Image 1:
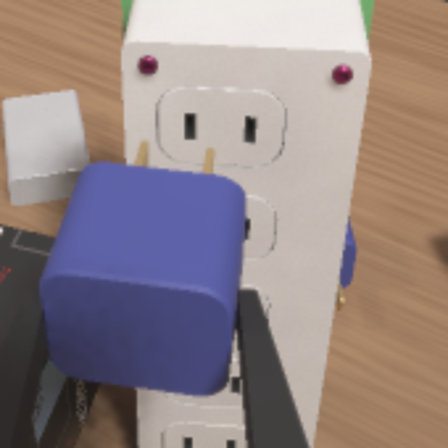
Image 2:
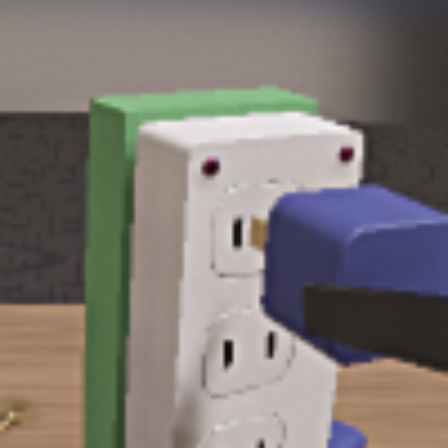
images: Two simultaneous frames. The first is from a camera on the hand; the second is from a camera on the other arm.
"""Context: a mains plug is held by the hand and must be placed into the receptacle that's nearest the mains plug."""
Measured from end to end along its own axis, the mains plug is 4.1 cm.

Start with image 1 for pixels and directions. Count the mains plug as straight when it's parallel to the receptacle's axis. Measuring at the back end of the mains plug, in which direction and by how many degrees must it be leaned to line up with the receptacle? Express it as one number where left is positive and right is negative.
-5°

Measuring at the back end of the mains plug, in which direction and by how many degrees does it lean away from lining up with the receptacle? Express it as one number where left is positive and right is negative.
+5°

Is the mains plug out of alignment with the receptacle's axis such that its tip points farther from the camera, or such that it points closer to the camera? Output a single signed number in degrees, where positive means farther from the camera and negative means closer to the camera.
0

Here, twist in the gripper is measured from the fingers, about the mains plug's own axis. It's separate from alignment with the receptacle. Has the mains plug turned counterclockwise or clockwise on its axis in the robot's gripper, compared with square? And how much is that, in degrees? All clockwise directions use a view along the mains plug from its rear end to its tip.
0 deg

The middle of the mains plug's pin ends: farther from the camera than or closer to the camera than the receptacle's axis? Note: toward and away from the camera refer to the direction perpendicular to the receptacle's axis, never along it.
Closer

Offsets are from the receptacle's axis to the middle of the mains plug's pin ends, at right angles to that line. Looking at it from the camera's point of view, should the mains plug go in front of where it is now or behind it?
behind
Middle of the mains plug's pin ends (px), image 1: [177, 155]
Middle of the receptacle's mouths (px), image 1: [220, 128]
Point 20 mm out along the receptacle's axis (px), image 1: [216, 196]
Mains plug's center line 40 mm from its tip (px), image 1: [136, 331]
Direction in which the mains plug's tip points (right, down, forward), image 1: [0.16, -0.53, 0.83]
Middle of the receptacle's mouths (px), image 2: [260, 229]
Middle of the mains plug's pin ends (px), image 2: [277, 227]
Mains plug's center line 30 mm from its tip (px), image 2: [363, 272]
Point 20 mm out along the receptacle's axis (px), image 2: [315, 256]
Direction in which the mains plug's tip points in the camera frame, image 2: [-0.43, -0.35, 0.83]
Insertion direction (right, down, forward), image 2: [-0.50, -0.34, 0.79]
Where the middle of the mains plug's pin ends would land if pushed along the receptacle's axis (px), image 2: [234, 207]
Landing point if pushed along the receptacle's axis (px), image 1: [183, 104]

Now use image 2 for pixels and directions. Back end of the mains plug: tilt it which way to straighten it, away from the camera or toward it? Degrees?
Away from the camera, 4°
